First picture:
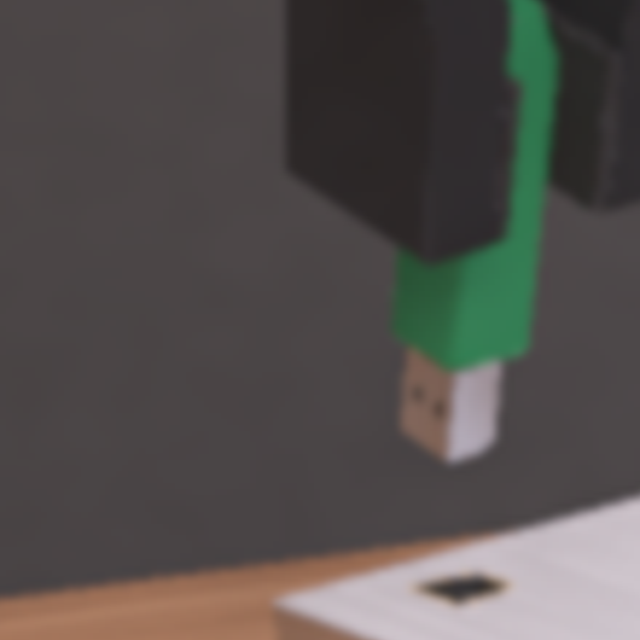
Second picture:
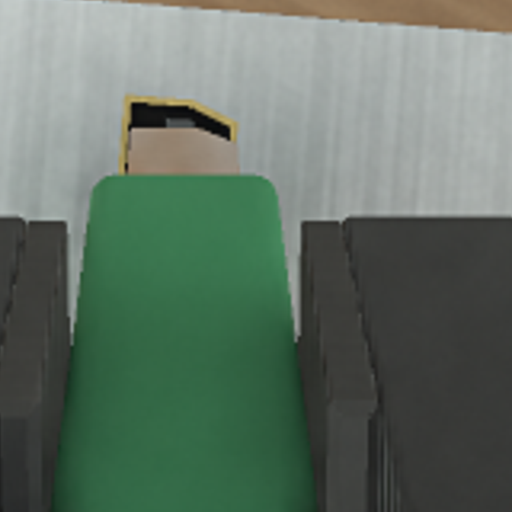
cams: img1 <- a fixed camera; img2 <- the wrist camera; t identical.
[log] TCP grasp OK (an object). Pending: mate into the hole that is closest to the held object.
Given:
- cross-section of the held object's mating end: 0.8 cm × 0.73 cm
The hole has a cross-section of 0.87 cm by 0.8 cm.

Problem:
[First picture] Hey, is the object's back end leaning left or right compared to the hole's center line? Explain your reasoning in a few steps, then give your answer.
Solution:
Tip at x=450, y=438
20 mm back along its center line: x=465, y=276
If it were straight, that would be at x=433, y=258
The difference has a component of 30.3 px right
At about 9.41 px/mm, that's 30.3 / 9.41 = 3.2 mm
Its back end leans asin(3.2 / 20) = 9° that way, so its tip points left
Final answer: right
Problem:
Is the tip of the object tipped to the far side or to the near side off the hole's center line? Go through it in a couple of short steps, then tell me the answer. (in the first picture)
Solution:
If it were straight, the object would be seen about 74° from end-on
It's seen about 60° from end-on
Its back end leans 74 - 60 = 14° to the near side, so its tip points to the far side
Final answer: far side
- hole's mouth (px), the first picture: x=464, y=588
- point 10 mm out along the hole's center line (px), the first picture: x=456, y=500
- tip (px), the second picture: x=184, y=180
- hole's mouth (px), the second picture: x=177, y=161
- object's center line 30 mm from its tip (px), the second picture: x=184, y=402
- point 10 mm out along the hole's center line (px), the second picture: x=180, y=173
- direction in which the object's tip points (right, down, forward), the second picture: [0.00, -0.27, 0.96]
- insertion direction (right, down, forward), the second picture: [-0.03, 0.02, 1.00]
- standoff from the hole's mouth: 16.9 mm
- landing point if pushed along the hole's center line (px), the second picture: x=178, y=158
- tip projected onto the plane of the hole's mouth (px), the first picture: x=464, y=587
